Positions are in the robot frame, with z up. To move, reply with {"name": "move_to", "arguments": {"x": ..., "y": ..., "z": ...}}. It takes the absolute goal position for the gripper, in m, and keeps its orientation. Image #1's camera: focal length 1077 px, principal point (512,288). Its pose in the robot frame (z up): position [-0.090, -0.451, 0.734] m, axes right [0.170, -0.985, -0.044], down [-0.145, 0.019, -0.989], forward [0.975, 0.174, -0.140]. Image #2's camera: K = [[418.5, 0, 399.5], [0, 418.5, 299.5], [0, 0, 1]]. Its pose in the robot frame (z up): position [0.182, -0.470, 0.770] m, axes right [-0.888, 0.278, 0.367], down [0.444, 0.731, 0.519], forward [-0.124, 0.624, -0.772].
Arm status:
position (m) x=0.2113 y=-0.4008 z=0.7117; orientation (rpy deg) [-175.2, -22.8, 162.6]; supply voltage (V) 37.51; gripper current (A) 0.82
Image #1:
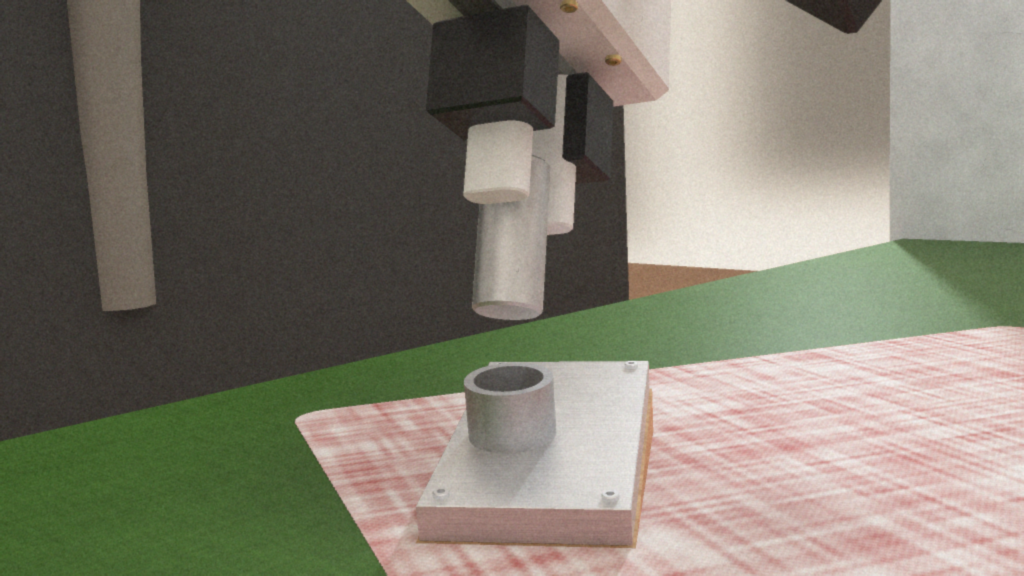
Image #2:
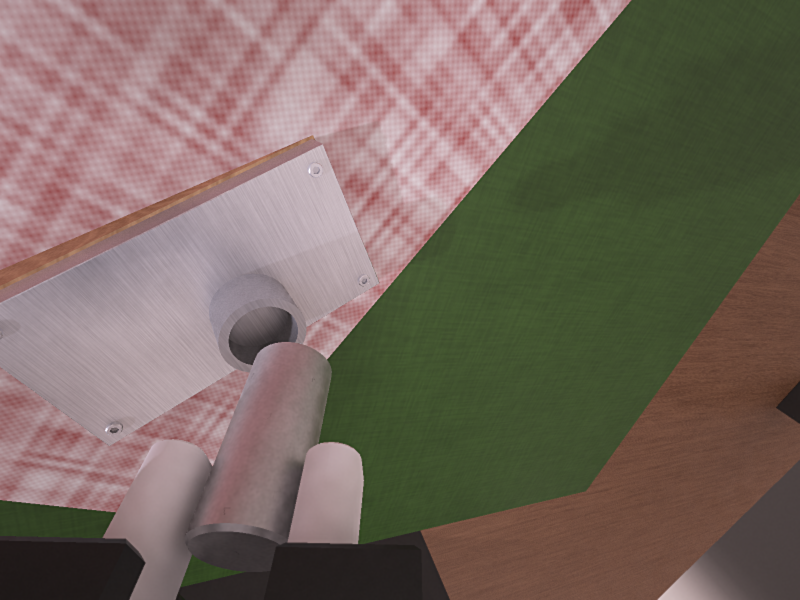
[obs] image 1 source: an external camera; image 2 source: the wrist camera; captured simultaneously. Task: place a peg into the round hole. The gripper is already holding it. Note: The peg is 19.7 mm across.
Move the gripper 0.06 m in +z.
{"name": "move_to", "arguments": {"x": 0.2113, "y": -0.4008, "z": 0.7717}}

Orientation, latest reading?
[-175.2, -22.8, 162.6]

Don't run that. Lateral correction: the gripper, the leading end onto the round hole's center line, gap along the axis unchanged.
{"name": "move_to", "arguments": {"x": 0.2148, "y": -0.3991, "z": 0.7122}}
